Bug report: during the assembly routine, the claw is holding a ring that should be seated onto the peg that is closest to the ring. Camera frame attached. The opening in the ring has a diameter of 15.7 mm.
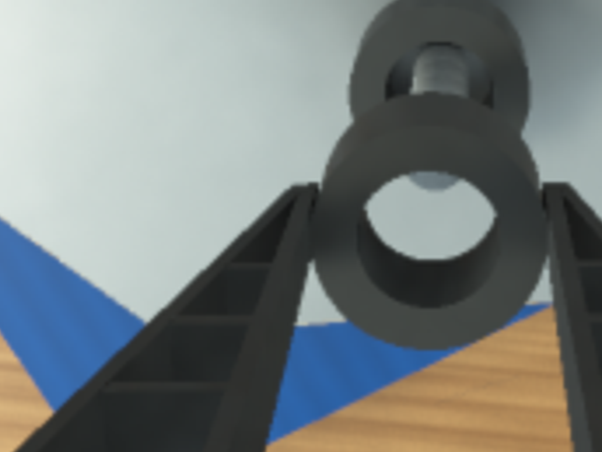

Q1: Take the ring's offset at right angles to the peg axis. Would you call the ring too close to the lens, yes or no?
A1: No
